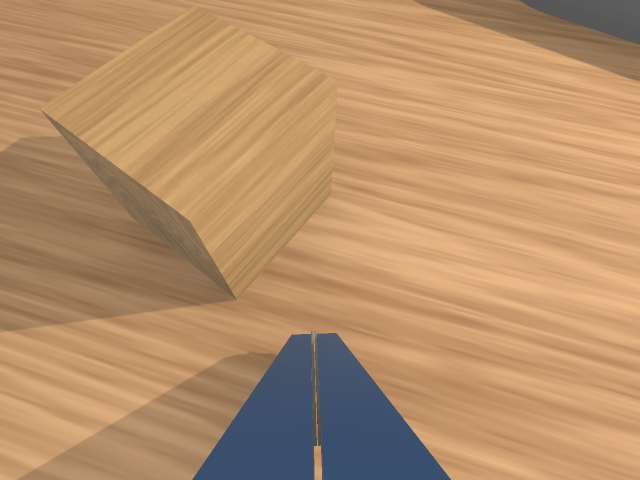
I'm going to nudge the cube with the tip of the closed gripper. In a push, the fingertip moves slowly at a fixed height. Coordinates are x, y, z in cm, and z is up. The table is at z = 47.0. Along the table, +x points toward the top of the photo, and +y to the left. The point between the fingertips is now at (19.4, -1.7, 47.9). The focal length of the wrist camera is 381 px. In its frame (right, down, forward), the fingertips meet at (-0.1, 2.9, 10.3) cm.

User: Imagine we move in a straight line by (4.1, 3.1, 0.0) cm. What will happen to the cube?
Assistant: It slides, and turns clockwise by about 20° (seen from above).
